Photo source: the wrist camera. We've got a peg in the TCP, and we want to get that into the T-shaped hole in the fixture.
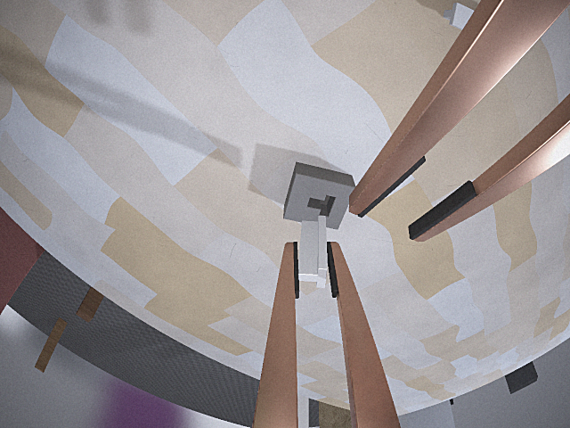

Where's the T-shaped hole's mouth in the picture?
[320, 204]

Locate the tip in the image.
[313, 224]

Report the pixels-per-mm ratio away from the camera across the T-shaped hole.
1.5

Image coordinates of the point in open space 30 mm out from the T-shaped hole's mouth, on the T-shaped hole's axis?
[323, 243]

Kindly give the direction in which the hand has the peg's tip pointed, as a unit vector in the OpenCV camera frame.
[0.09, -0.57, 0.82]

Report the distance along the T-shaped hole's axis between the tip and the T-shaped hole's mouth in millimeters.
14.0 mm

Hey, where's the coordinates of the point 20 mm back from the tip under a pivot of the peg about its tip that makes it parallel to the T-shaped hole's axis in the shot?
[314, 252]

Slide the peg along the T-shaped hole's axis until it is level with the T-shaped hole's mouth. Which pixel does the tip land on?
[312, 208]

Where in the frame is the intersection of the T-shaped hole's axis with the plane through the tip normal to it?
[321, 221]

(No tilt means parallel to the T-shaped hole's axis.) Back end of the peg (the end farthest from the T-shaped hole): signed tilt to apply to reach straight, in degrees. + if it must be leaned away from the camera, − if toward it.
2°

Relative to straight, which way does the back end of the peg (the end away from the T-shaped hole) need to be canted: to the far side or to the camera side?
Far side

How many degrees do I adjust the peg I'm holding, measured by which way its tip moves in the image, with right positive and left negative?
-3°

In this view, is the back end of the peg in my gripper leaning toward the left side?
Yes

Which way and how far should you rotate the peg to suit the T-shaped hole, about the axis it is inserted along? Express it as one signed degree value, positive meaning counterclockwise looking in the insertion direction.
-13°

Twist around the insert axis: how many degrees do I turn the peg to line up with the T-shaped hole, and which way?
13°, clockwise

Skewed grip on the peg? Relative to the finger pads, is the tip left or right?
right

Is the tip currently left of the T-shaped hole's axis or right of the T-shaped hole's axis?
left

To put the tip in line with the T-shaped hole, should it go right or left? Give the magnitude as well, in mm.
4.4 mm right

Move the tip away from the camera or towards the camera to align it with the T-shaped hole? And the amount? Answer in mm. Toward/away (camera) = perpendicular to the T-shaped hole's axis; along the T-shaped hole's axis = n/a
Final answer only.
1.7 mm towards

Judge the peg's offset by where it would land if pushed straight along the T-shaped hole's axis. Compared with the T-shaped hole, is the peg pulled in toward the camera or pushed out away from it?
Pushed out
